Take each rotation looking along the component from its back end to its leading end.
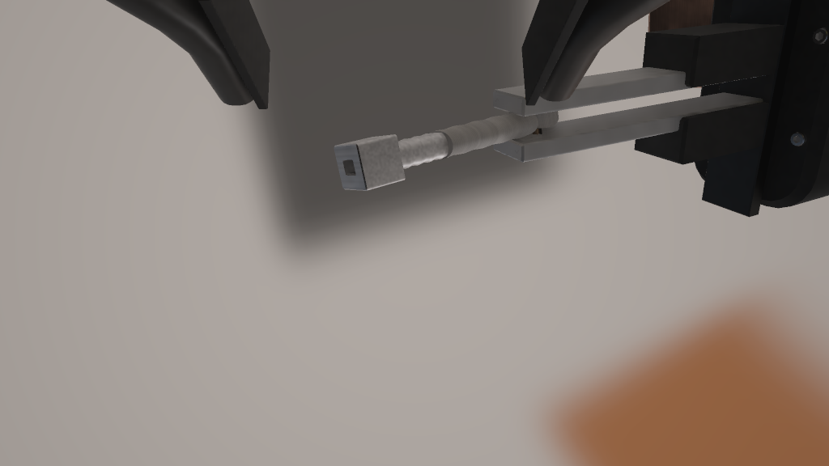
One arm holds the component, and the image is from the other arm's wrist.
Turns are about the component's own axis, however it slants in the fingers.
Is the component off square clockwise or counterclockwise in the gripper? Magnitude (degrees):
Clockwise, 13°
